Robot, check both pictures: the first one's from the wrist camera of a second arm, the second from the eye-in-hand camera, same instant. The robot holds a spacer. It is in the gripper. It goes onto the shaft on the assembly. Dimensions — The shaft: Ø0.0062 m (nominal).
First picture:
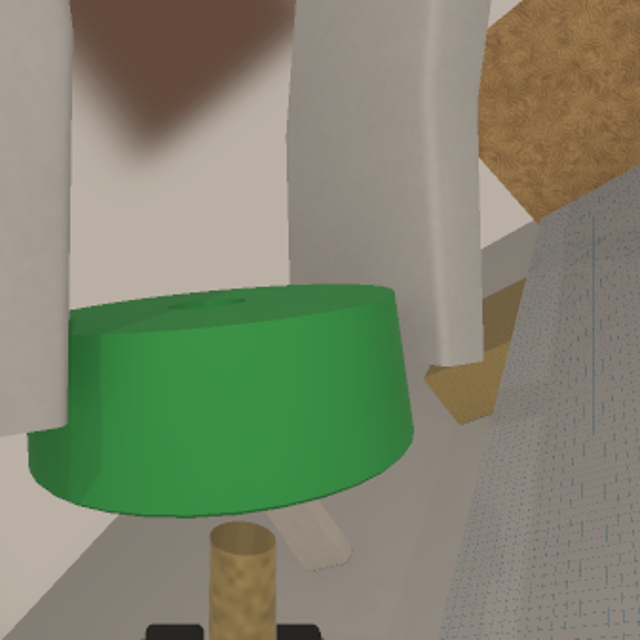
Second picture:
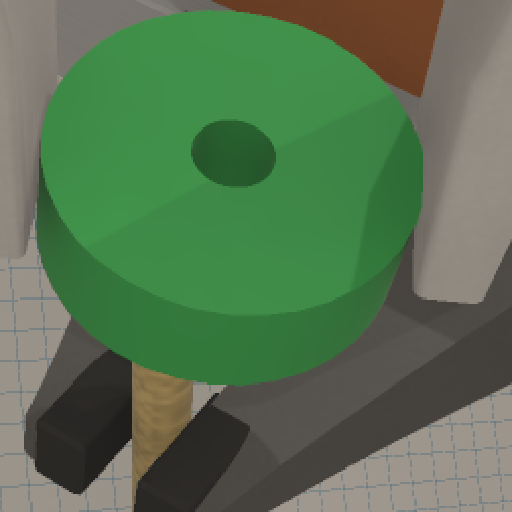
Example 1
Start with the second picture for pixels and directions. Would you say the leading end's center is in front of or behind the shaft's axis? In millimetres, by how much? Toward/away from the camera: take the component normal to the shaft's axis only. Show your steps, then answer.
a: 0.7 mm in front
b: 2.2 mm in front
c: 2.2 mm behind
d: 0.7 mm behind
The second picture: leading end at x=216, y=232, shaft at x=164, y=321
The first picture: leading end at x=218, y=431, shaft at x=242, y=537
Let g be the gap along the axis, d the offset away from the second picture's camera, and s the offset to the right in the second picture
s ≈ 4.3 mm
In the second picture it looks 8.2 mm out along the axis: 0.61 g + 0.79 d - 0.02 s = 8.2
In the first picture it looks 7.8 mm out along the axis: 0.9 g - 0.35 d - 0.26 s = 7.8
Solving: g = 10.8 mm, d = 2.2 mm
Answer: c

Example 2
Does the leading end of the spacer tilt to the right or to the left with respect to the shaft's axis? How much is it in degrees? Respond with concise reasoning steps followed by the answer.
Leading end at x=216, y=232
10 mm back along its center line: x=231, y=162
If it were straight, that would be at x=221, y=155
The difference has a component of 10.7 px to the right
At about 11.85 px/mm, that's 10.7 / 11.85 = 0.9 mm
Its rear end leans asin(0.9 / 10) = 5° that way, so its leading end points to the left
Answer: left, 5 degrees

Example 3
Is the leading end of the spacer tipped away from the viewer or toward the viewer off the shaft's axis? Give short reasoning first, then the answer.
If it were straight, the spacer would be seen about 41° from end-on
It's seen about 37° from end-on
Its rear end leans 41 - 37 = 4° toward the viewer, so its leading end points away from the viewer
Answer: away
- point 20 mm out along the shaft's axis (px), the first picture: x=244, y=320
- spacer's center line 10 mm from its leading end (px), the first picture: x=207, y=316
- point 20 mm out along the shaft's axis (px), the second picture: x=168, y=178
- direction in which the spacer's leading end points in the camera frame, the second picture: [-0.08, 0.51, 0.86]
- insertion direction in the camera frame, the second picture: [0.01, 0.58, 0.82]
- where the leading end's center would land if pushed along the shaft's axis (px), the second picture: x=211, y=305
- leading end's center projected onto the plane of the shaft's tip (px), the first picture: x=217, y=561
